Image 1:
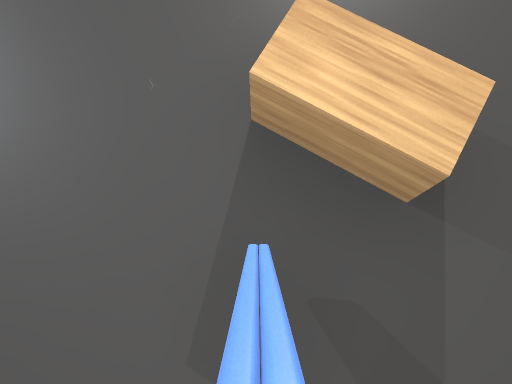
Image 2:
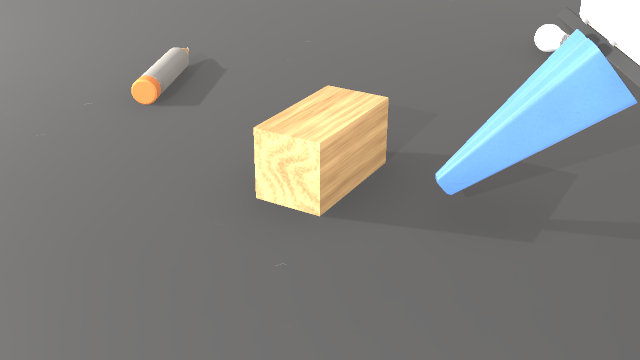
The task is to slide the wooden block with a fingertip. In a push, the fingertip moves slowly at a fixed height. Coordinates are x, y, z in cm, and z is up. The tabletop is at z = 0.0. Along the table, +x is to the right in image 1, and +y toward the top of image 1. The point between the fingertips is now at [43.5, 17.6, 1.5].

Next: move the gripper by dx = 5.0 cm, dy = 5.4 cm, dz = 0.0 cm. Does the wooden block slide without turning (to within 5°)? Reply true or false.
false

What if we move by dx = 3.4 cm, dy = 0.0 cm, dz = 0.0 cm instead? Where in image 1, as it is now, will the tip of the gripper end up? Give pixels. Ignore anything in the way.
[357, 253]
